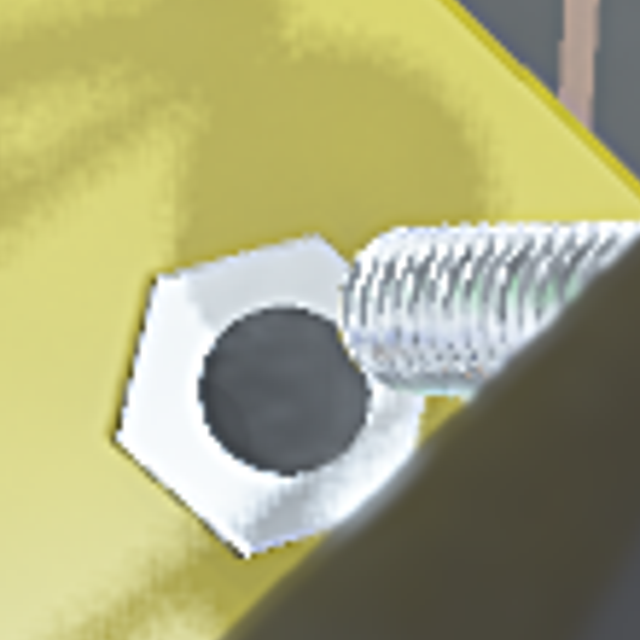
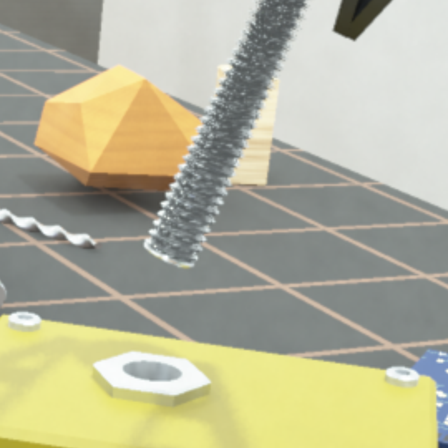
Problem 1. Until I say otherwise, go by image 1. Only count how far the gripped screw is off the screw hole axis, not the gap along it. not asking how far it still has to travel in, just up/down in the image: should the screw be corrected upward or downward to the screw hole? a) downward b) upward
a
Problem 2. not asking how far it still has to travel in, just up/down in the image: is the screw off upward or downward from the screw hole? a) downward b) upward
b
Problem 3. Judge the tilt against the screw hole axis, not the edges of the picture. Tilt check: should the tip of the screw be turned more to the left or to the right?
right
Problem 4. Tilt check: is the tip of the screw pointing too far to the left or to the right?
left
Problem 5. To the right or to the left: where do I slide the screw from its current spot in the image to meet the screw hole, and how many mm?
To the left, 2.0 mm
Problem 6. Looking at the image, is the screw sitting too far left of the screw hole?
No
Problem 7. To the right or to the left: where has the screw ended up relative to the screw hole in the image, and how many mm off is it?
To the right, 2.0 mm
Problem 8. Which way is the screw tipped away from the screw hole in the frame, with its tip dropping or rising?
rising
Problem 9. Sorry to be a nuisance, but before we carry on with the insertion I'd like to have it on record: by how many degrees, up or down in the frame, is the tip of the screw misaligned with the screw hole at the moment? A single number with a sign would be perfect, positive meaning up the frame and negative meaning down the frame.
+7°
